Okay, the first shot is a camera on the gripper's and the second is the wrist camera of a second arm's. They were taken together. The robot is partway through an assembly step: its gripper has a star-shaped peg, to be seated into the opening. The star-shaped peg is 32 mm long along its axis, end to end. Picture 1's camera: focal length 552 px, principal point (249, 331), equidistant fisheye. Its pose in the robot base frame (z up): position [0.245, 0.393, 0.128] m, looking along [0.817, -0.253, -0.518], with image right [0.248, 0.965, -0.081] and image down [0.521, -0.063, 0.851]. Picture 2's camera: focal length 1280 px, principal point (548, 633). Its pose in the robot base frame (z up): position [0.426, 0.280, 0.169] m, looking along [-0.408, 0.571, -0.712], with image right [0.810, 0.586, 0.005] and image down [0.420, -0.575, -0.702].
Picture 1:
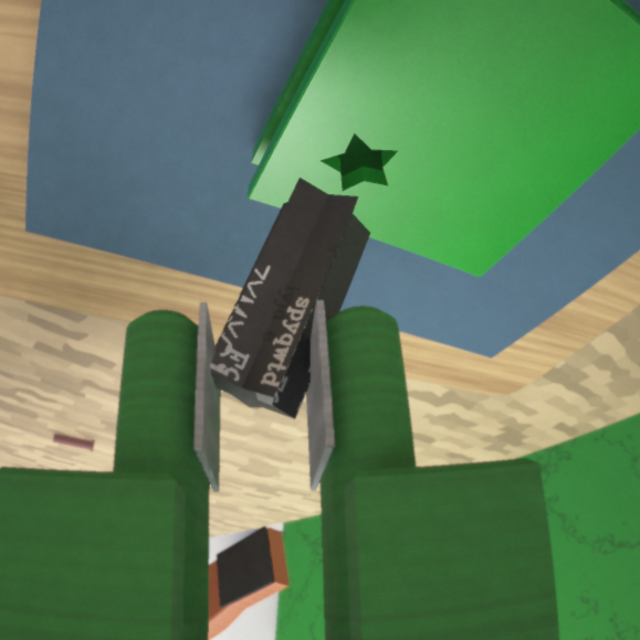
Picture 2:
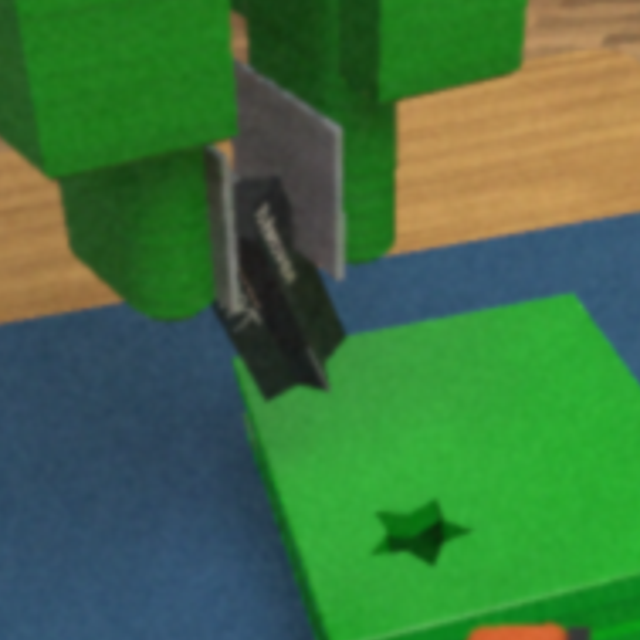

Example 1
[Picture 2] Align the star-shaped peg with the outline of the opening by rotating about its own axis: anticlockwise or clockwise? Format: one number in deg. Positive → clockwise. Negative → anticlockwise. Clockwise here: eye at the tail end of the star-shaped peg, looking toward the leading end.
21.2
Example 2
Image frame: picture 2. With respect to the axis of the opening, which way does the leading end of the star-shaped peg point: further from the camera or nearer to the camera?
Further
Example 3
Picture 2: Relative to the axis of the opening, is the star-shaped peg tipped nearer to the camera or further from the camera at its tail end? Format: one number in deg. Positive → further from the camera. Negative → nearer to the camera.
-20.7
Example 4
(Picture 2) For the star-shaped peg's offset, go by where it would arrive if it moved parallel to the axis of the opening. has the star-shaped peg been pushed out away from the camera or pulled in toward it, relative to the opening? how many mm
pushed out away from the camera, 7.7 mm
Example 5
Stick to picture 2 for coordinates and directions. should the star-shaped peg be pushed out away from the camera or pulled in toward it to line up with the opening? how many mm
pulled in toward the camera, 7.7 mm
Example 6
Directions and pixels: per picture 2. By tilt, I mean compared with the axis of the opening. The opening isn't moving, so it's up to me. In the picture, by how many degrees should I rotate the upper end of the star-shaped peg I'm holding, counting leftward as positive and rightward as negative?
-10.3°
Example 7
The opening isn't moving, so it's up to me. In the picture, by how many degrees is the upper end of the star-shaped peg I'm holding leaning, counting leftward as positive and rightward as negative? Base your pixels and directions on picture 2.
10.3°
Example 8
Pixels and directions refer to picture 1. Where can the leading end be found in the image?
(327, 209)
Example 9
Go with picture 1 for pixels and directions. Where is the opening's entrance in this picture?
(360, 164)
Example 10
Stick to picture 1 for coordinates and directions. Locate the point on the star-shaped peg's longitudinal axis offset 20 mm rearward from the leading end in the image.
(278, 319)
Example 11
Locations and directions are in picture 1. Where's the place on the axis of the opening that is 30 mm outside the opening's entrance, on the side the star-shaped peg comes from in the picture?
(368, 278)
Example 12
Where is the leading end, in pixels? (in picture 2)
(296, 360)
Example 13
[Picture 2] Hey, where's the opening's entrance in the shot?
(418, 532)
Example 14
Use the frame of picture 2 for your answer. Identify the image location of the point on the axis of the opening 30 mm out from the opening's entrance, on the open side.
(403, 365)
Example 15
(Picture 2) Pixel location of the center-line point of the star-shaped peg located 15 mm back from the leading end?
(263, 293)
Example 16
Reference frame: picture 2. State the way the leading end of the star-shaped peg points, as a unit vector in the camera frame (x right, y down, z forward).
[0.11, 0.38, 0.92]
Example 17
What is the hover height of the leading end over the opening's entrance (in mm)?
27.6
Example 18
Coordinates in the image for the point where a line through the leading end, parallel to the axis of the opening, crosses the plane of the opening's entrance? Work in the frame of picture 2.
(320, 510)
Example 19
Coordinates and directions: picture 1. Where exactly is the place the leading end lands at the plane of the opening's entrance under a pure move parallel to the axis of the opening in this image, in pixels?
(325, 108)
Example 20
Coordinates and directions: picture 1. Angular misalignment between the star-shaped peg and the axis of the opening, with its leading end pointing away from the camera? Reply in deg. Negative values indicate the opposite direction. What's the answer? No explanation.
-9.7
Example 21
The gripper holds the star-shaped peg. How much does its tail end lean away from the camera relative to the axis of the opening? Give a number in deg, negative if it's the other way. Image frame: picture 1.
9.7
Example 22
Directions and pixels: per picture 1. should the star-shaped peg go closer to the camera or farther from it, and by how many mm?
farther from the camera, 15.1 mm
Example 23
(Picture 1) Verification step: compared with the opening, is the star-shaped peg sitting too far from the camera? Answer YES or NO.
NO
